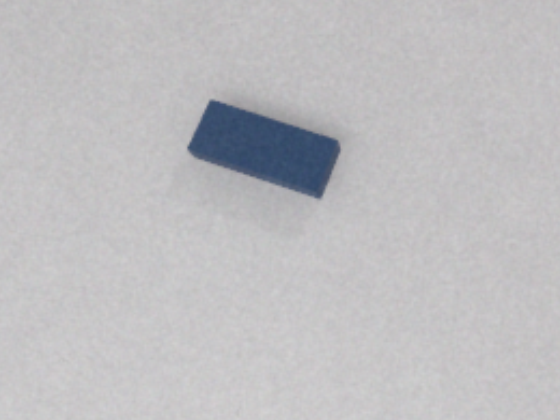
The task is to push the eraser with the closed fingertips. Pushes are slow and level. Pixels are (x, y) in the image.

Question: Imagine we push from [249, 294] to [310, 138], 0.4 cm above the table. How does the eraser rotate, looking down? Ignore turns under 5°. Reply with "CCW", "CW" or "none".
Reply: CCW
